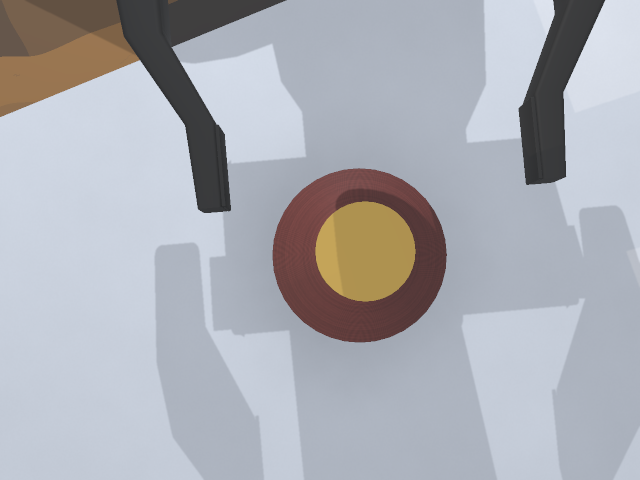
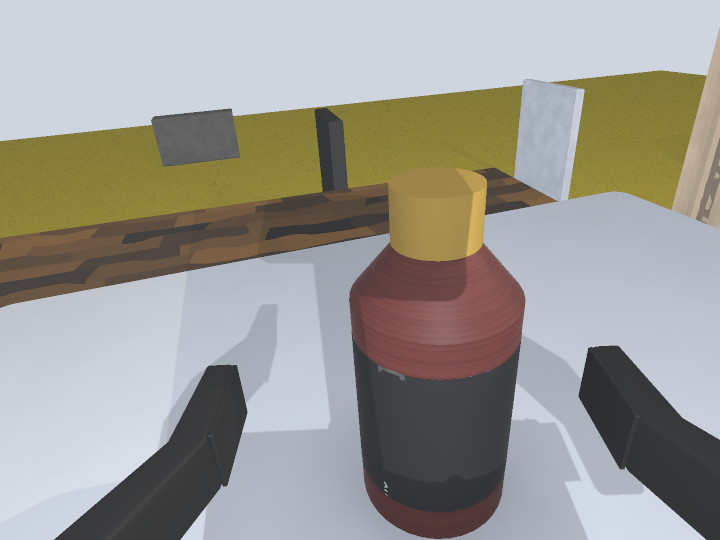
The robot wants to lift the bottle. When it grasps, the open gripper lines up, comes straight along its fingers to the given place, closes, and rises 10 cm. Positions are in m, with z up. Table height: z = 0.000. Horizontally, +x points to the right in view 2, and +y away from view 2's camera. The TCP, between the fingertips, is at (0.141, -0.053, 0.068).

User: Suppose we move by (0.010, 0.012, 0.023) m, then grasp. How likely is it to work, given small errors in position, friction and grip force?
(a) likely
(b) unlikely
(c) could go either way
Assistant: a
